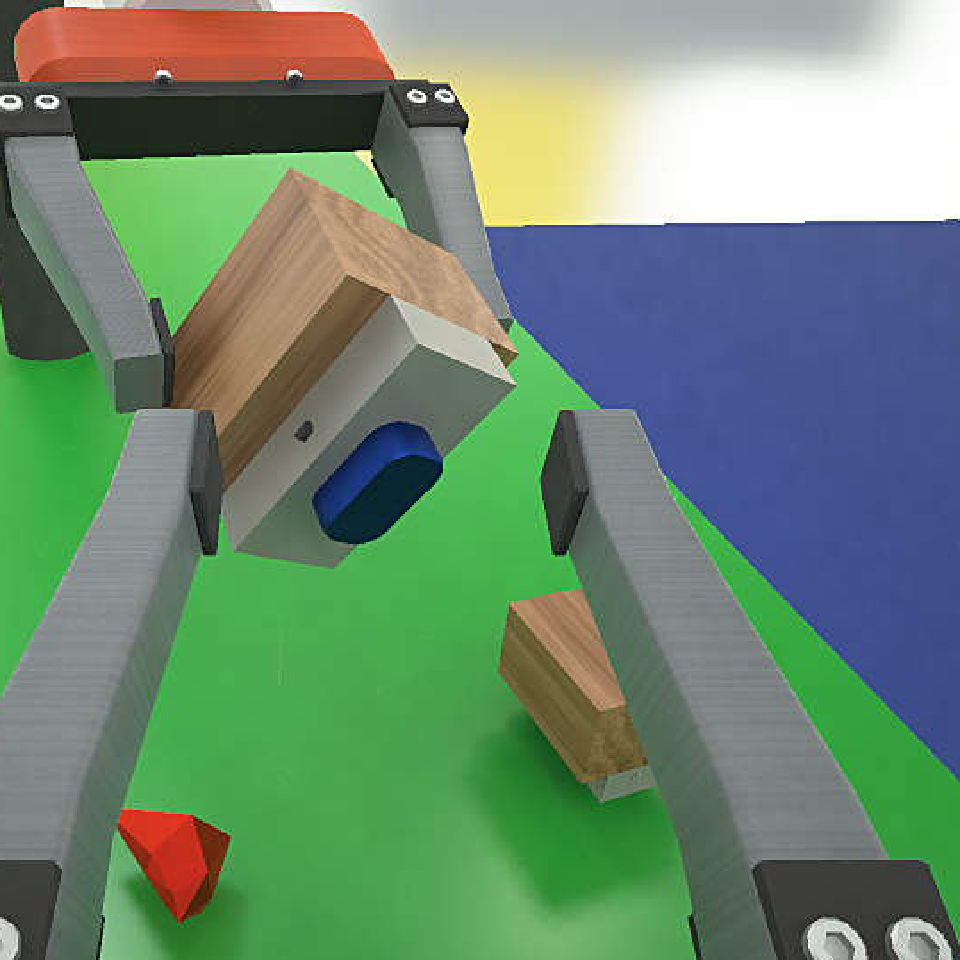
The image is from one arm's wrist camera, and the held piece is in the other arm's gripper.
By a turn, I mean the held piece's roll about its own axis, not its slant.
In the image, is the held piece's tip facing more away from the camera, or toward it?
toward
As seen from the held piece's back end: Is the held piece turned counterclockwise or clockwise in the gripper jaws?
counterclockwise
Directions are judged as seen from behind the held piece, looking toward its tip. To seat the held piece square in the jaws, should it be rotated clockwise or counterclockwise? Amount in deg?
30 deg clockwise
